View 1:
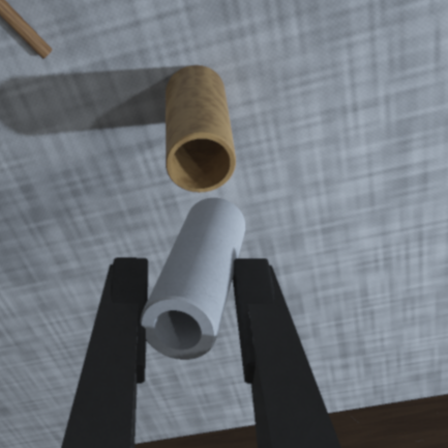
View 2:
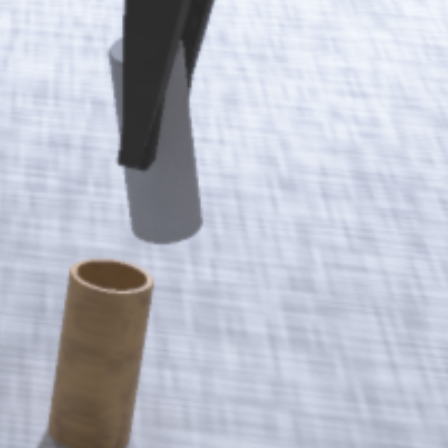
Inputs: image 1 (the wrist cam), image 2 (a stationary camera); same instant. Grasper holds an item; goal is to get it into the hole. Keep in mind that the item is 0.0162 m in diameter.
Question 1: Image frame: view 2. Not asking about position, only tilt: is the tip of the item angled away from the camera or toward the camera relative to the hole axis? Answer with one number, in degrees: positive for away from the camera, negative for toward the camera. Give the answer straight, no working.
12
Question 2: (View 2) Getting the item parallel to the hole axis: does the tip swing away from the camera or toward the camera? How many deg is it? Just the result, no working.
Toward, 12°
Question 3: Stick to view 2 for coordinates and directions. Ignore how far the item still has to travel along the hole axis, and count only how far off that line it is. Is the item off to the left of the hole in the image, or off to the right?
It's off to the right.
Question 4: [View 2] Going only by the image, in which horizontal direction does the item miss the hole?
Rightward
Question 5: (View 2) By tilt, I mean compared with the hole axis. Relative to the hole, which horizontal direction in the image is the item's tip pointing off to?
Right
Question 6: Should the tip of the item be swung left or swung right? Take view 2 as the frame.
It should be swung left.
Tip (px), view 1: (215, 224)
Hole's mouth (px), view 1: (200, 164)
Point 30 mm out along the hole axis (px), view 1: (206, 232)
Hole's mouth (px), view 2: (111, 275)
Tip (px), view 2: (166, 224)
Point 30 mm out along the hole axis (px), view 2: (129, 158)
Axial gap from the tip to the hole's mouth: 14.2 mm
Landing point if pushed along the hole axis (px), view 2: (158, 279)
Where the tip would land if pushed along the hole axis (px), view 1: (212, 194)
